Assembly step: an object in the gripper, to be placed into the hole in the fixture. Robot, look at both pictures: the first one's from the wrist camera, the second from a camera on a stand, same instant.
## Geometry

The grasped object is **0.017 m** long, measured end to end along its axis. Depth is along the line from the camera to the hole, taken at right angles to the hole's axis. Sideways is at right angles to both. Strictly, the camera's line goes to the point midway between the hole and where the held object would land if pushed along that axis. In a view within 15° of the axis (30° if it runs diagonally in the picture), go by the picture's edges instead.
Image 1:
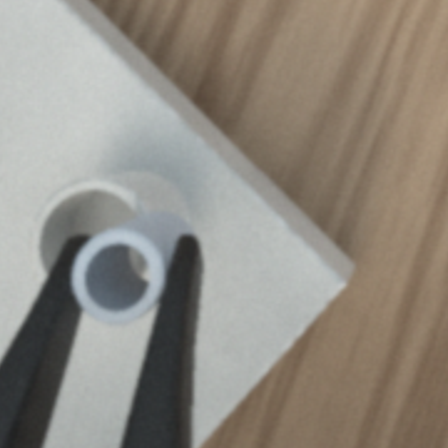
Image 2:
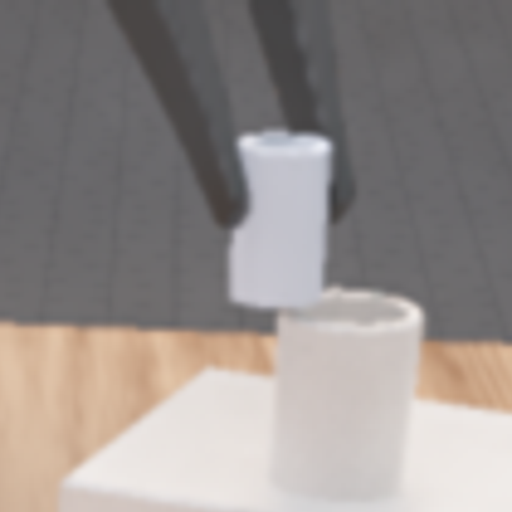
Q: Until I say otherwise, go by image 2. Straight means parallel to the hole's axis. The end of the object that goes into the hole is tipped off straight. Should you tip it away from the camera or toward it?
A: away

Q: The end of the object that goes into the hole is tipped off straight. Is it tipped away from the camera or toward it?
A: toward

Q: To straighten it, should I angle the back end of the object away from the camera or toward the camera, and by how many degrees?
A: Toward the camera, 2 degrees

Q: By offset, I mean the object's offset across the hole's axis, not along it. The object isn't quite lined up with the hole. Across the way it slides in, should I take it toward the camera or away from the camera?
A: away

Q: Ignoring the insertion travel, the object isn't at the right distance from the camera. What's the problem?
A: It's too close to the camera.

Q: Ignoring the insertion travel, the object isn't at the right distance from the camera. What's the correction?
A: Move it farther from the camera.

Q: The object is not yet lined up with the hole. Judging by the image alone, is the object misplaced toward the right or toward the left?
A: Toward the left
